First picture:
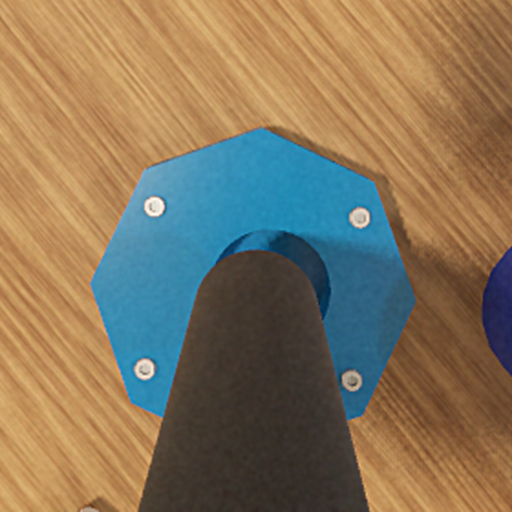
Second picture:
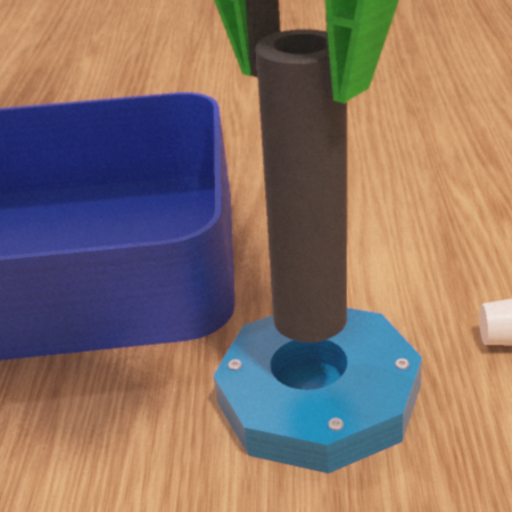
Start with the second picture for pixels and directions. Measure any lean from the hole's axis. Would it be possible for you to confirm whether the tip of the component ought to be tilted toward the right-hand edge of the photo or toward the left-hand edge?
It ought to be tilted toward the right-hand edge.
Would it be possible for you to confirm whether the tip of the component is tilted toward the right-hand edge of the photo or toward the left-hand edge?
It is tilted toward the left-hand edge.
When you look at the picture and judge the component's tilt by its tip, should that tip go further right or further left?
The tip should go further right.
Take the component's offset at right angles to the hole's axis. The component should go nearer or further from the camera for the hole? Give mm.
Further, 3.1 mm.
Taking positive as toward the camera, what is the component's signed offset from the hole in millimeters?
+3.1 mm
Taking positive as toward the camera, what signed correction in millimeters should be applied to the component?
-3.1 mm
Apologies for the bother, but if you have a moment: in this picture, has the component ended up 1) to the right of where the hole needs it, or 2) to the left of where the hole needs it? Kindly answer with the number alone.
1
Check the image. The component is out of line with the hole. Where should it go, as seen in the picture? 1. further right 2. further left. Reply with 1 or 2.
2
